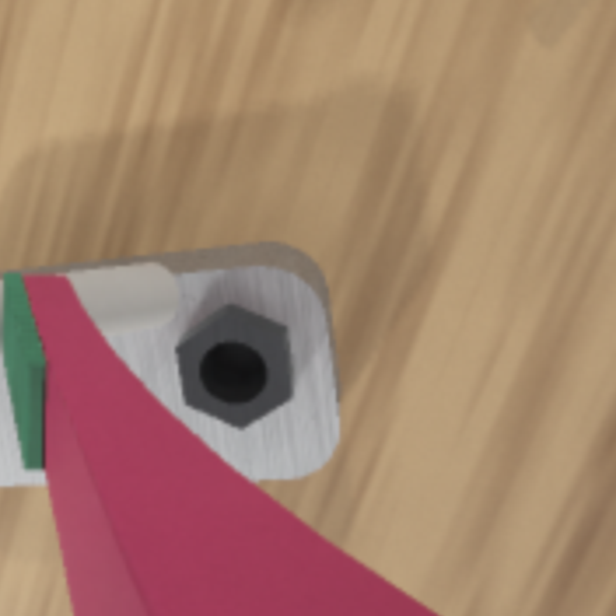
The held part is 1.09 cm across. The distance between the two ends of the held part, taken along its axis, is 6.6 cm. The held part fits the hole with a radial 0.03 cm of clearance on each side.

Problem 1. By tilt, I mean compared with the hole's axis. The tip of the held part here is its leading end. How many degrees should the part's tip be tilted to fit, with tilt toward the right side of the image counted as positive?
-28°
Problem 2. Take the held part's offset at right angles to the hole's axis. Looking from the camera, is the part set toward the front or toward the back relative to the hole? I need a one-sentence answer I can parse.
It is set toward the front.
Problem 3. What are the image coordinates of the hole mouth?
[233, 372]
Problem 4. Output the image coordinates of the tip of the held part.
[151, 295]
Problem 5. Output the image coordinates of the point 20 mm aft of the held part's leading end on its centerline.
[73, 306]
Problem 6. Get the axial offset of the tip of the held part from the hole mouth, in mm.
8
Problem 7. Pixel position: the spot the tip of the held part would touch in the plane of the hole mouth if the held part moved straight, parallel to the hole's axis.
[159, 283]
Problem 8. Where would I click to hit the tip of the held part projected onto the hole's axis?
[228, 387]
